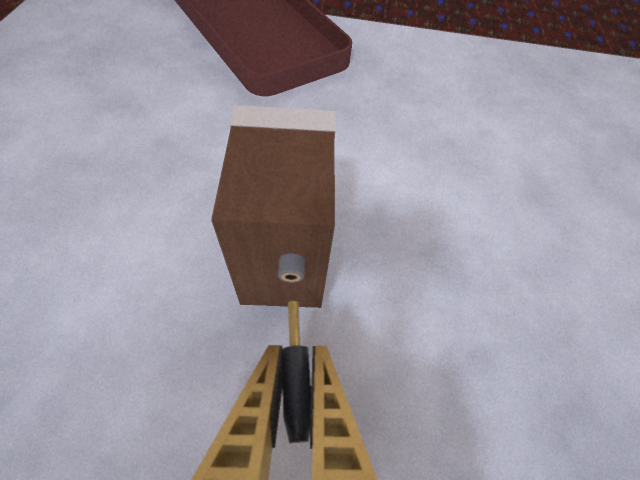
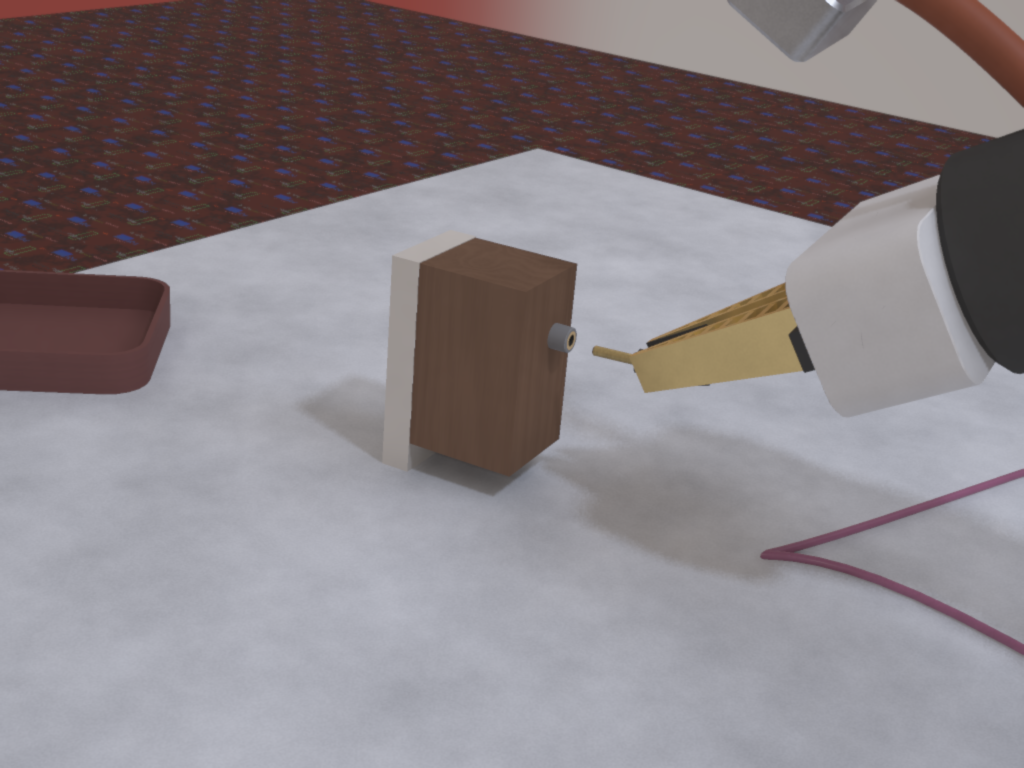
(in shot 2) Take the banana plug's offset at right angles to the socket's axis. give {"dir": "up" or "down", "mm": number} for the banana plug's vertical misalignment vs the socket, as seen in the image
{"dir": "down", "mm": 1.2}

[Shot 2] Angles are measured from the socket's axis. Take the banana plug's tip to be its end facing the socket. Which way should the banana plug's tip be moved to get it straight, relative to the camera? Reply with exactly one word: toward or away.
away

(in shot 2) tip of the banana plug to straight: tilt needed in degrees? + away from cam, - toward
+5°

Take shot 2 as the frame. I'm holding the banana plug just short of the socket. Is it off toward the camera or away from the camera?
It's off away from the camera.
